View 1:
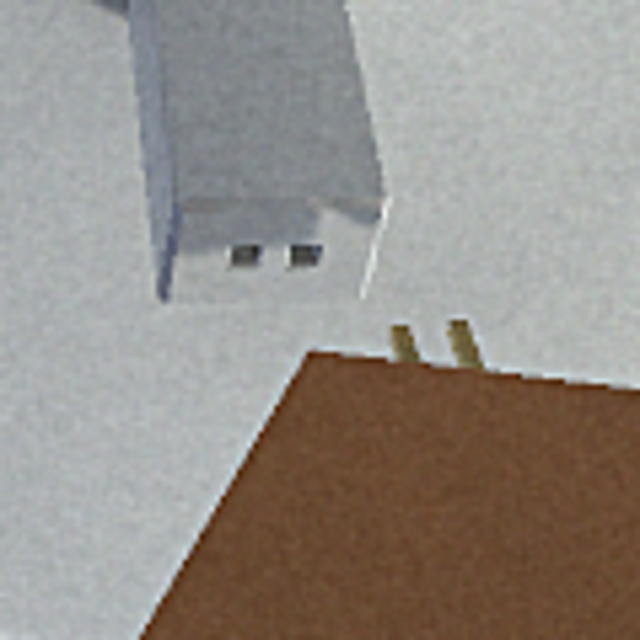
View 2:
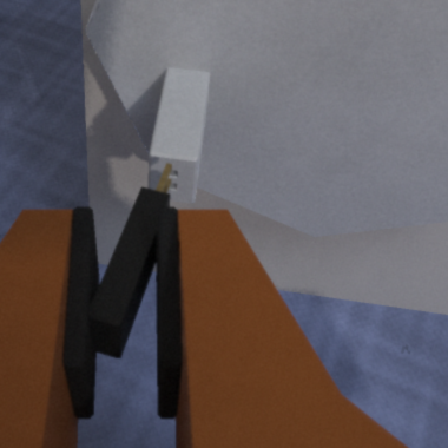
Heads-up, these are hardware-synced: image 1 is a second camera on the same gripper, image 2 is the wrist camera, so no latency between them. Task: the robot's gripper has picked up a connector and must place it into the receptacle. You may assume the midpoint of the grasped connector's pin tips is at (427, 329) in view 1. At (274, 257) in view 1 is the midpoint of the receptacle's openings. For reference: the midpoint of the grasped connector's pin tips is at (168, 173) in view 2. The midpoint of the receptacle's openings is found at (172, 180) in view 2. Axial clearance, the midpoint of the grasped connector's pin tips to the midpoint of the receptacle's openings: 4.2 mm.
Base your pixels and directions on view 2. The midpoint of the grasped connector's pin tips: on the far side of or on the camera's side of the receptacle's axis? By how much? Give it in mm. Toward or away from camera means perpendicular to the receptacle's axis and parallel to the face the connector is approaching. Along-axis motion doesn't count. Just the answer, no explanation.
6.0 mm to the camera's side

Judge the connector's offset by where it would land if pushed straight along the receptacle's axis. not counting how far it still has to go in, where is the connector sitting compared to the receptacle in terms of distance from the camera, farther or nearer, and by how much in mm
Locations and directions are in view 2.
nearer, 6.0 mm

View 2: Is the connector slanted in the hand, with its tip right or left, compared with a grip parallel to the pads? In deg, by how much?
17.2 degrees right
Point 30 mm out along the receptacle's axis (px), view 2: (135, 397)

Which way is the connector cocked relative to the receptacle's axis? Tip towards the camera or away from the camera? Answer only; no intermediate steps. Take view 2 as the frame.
Away
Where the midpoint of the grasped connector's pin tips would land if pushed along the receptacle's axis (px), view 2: (173, 149)

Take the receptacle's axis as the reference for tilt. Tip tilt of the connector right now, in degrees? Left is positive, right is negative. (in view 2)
-8.5°

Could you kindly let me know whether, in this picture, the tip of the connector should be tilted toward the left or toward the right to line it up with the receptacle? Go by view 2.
The tip should be tilted toward the left.
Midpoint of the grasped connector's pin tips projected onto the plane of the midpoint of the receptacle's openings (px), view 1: (411, 253)
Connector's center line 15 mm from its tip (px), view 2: (132, 266)
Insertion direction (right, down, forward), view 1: [-0.21, -0.64, 0.74]
